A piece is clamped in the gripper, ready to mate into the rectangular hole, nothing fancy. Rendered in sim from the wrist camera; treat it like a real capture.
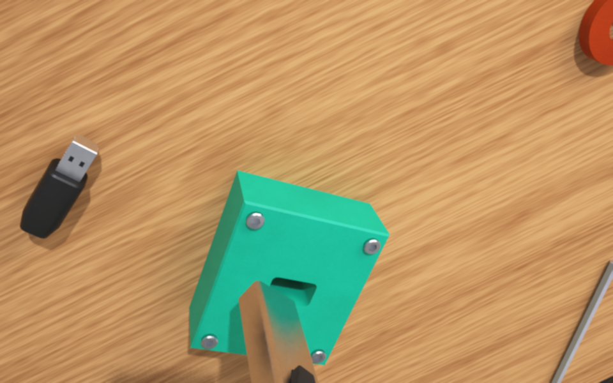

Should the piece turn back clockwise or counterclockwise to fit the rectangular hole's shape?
counterclockwise

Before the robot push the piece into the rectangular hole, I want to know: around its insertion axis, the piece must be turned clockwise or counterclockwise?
Counterclockwise

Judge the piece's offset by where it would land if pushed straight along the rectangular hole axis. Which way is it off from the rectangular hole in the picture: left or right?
Left

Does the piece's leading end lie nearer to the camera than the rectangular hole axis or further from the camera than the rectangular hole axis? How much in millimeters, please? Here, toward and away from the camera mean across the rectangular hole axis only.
Nearer, 15 mm
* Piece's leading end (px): [267, 301]
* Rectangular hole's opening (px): [291, 292]
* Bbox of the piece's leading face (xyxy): [236, 278, 297, 323]
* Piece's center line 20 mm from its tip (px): [277, 346]
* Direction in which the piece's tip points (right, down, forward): [-0.20, -0.46, 0.86]
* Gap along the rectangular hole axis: 19 mm
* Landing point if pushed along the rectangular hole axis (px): [259, 266]
